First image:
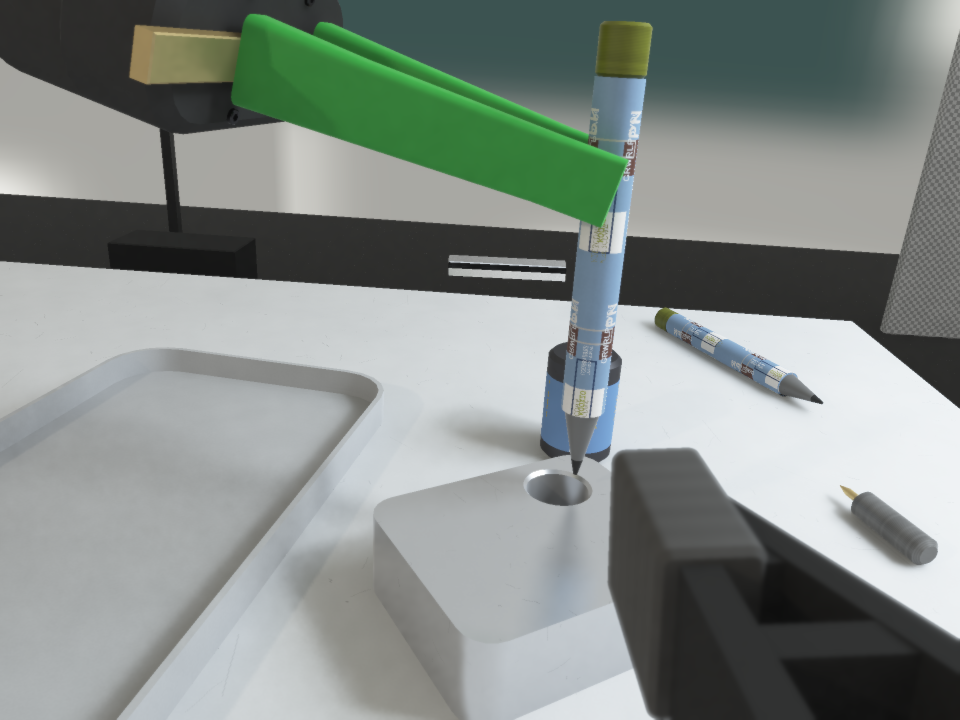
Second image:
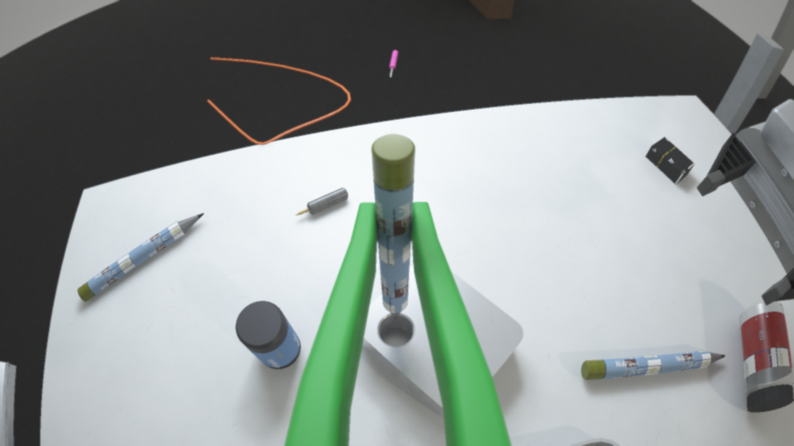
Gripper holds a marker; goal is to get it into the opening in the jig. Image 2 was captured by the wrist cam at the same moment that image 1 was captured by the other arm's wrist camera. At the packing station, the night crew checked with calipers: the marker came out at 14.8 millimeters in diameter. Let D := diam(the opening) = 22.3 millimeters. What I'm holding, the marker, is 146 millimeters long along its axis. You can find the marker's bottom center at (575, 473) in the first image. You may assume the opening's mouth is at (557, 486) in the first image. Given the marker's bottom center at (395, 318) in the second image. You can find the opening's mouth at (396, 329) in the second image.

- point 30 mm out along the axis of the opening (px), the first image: (566, 411)
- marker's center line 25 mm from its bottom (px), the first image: (582, 410)
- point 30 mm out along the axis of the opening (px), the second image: (395, 311)
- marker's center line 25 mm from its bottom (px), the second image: (395, 302)
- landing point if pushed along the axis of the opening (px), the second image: (395, 321)
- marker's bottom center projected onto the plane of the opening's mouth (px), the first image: (573, 489)
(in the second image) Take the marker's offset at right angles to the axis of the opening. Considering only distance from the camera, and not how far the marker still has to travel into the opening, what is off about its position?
It is too far from the camera
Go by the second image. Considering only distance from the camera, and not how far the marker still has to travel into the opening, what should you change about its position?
Move it closer to the camera
